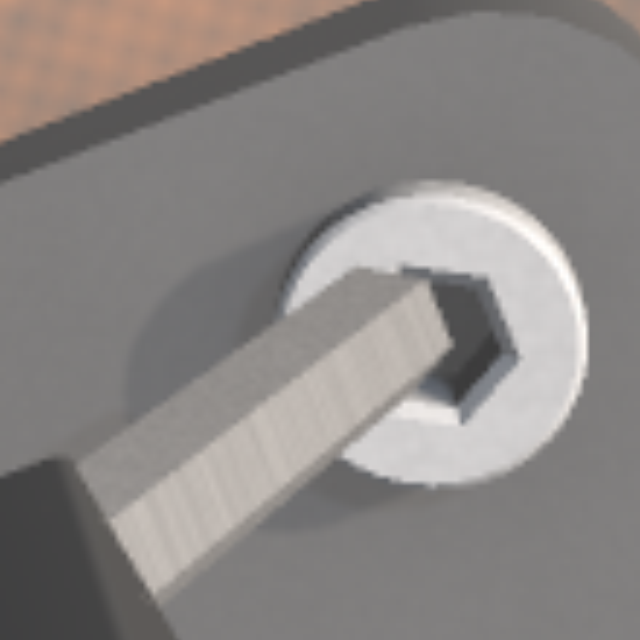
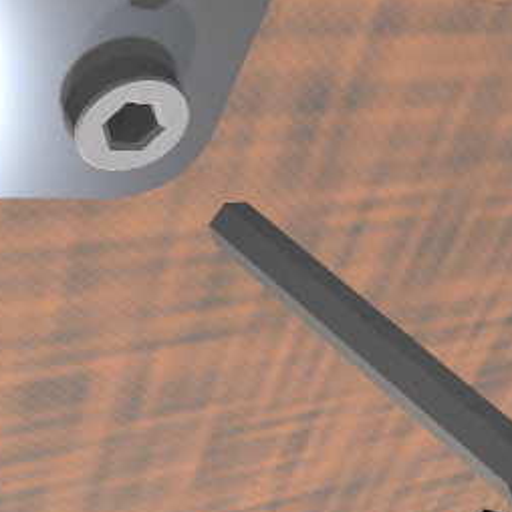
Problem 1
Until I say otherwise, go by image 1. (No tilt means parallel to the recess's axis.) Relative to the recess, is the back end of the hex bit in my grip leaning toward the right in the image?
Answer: No
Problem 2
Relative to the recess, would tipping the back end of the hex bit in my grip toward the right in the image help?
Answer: Yes
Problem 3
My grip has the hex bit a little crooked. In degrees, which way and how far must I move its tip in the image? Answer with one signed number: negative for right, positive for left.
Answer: 15°
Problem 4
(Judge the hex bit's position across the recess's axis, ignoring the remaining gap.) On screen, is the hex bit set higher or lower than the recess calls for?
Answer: higher
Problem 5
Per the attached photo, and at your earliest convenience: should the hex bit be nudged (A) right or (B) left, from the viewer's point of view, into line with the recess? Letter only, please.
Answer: A
